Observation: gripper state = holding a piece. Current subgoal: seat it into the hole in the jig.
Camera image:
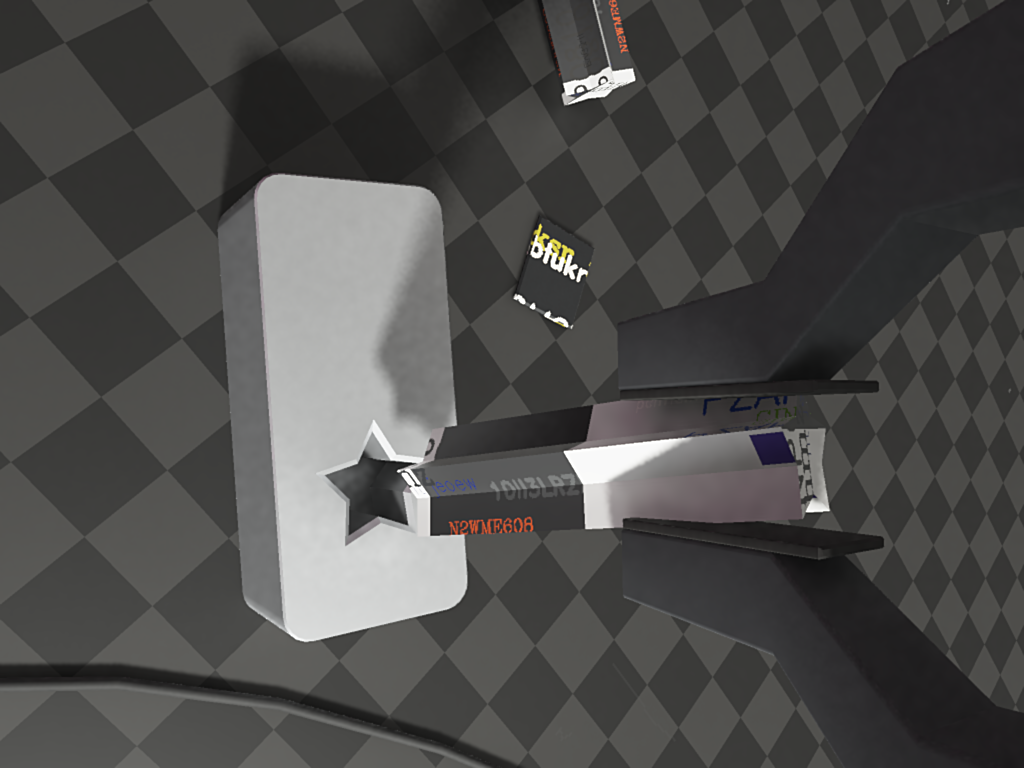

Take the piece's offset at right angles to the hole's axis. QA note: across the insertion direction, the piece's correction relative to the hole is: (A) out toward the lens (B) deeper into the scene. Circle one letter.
A

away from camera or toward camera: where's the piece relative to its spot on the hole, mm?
away from camera, 5.2 mm

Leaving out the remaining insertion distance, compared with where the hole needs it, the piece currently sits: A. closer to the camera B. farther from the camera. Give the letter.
B

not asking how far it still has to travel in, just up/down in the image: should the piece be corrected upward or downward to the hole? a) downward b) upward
a

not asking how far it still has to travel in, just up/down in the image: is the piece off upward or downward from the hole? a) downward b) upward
b

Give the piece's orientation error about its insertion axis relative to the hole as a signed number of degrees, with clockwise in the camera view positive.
4°

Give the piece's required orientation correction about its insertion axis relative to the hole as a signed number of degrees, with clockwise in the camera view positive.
-4°

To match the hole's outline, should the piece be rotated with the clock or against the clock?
against

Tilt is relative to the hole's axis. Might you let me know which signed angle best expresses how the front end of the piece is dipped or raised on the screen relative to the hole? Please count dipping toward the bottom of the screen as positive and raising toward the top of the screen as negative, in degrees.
+10°

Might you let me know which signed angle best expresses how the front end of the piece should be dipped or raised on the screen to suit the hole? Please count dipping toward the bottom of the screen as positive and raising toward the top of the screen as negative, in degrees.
-10°

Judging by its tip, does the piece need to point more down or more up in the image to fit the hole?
up

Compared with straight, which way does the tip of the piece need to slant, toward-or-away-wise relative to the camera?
Away from the camera
